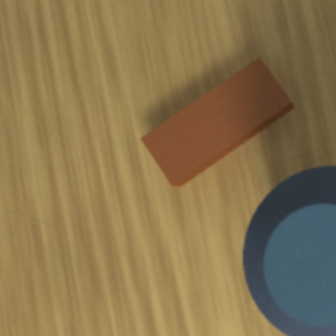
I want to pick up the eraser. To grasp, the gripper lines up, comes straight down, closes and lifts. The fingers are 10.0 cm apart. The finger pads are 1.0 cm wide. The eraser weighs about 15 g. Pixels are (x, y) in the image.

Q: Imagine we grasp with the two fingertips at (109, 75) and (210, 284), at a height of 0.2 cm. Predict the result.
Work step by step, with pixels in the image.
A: Way in: clear.
The fingers overlap it by 1.1 cm from their tips.
They only catch its edge, so the first finger pushes it aside.
Answer: A finger catches its edge, and pushes it aside.
